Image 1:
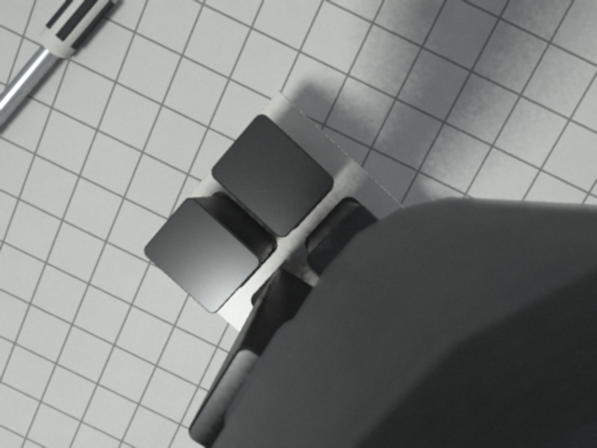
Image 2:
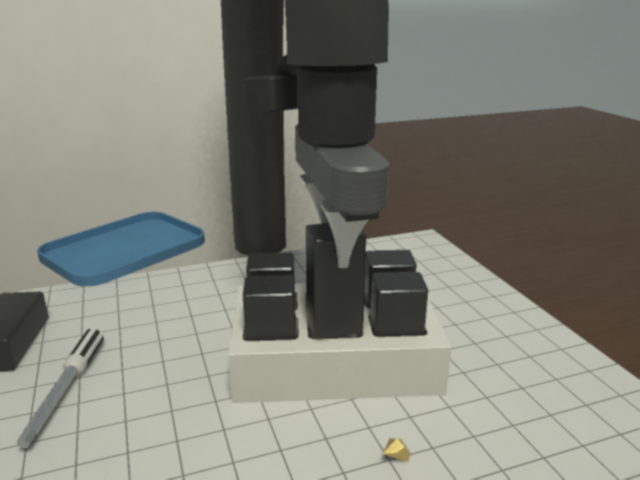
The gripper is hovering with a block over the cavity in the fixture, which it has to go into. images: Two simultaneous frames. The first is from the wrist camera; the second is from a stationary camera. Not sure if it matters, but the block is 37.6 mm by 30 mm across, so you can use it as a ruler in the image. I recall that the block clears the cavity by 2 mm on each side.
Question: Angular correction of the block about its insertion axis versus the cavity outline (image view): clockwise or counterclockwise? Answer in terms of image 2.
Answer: clockwise

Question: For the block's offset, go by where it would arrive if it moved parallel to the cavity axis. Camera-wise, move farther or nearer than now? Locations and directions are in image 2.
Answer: Farther

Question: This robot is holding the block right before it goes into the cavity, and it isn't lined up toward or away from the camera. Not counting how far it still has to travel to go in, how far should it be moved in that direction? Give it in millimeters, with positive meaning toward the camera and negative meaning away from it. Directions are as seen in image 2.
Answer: -2.5 mm

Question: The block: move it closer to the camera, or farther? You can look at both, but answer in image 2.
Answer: Farther
